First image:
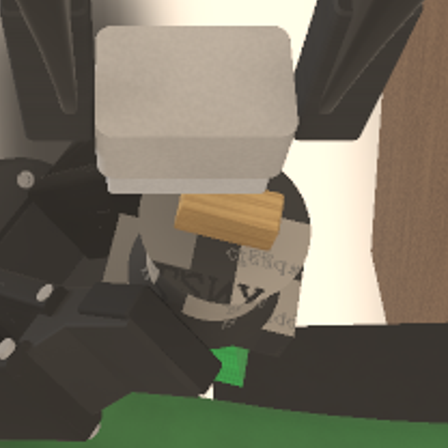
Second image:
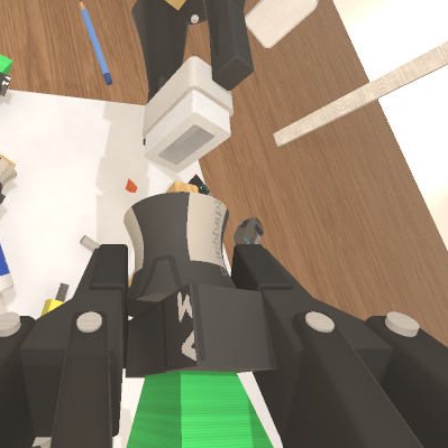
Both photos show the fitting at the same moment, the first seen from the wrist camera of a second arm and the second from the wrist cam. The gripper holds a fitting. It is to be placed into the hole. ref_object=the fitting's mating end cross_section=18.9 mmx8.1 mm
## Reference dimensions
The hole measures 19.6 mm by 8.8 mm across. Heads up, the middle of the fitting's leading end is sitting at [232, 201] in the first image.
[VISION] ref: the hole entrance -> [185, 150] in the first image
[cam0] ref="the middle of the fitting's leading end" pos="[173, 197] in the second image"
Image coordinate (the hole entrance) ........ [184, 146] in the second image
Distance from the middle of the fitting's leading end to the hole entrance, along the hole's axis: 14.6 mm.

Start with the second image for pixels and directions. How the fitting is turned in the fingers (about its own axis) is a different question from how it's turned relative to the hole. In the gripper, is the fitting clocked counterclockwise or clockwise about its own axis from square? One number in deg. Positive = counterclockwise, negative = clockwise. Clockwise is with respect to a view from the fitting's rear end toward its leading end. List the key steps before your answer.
Across its leading end, its midline runs from [163, 195] to [183, 199]
Square in the fingers, that would run from [162, 197] to [185, 197]
So it's rolled about 20° clockwise
Answer: -20
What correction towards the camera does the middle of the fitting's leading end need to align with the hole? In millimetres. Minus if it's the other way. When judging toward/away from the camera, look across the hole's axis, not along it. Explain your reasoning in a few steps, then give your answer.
The second image: leading end at [173, 197], hole at [184, 146]
The first image: leading end at [232, 201], hole at [185, 150]
Let g be the gap along the axis, d the offset away from the second image's camera, and s the offset to the right in the second image
s ≈ -3.3 mm
In the second image it looks 17.2 mm out along the axis: 0.75 g + 0.66 d + 0.01 s = 17.2
In the first image it looks 10.0 mm across the axis (right is positive): 0.86 d - 0.51 s = 10.0
Solving: g = 14.5 mm, d = 9.7 mm
Answer: 9.7
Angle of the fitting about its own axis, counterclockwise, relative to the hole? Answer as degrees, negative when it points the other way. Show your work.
Across its leading end, its midline runs from [163, 195] to [183, 199]
Matched to the hole, that would run from [164, 194] to [182, 201]
So it's rolled about 13° counterclockwise
Answer: 13
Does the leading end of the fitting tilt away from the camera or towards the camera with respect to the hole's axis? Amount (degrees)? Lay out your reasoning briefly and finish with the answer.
If it were straight, the fitting would be seen about 58° from end-on
It's seen about 57° from end-on
Its rear end leans 58 - 57 = 1° towards the camera, so its leading end points away from the camera
Answer: Away, 1 degree
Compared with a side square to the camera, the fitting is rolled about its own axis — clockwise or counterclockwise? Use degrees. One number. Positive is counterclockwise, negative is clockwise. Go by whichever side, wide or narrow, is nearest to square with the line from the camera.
-28
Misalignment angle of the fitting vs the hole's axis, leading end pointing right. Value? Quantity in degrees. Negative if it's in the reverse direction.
-5
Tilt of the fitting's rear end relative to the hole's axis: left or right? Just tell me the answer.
Right
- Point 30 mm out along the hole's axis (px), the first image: [176, 214]
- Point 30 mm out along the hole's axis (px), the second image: [184, 226]
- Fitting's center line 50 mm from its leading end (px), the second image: [186, 365]
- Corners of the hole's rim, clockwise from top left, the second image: [157, 155], [194, 123], [215, 136], [176, 165]
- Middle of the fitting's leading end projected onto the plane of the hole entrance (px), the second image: [174, 164]
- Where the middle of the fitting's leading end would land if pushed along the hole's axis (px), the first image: [241, 168]
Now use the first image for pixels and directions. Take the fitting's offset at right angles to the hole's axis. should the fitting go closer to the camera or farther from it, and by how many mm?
farther from the camera, 1.3 mm
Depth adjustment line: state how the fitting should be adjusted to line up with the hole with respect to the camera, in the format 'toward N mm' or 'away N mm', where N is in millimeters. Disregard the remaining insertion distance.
away 1.3 mm
